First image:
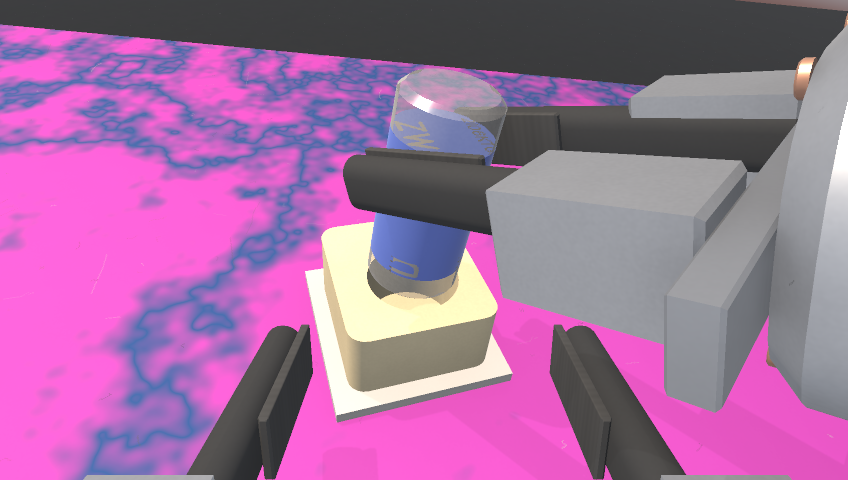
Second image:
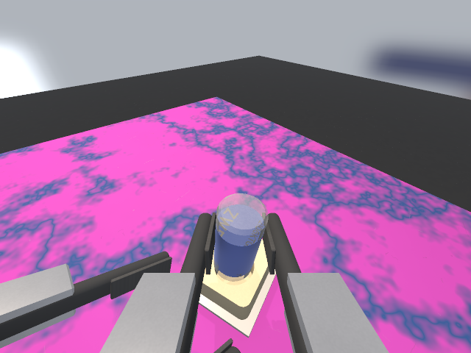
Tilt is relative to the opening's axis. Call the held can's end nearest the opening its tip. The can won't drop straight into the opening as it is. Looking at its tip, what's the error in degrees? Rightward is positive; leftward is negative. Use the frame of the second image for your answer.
-6°

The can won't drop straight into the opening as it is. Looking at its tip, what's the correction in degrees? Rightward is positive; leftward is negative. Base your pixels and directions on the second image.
+6°

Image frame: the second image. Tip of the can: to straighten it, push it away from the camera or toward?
Toward

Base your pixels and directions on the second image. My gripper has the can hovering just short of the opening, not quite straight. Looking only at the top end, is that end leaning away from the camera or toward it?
Toward the camera.

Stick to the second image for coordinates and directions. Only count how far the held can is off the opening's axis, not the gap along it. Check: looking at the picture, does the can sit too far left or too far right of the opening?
Too far left

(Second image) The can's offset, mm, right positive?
-1.0 mm

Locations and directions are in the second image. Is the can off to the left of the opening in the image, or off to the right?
It's off to the left.
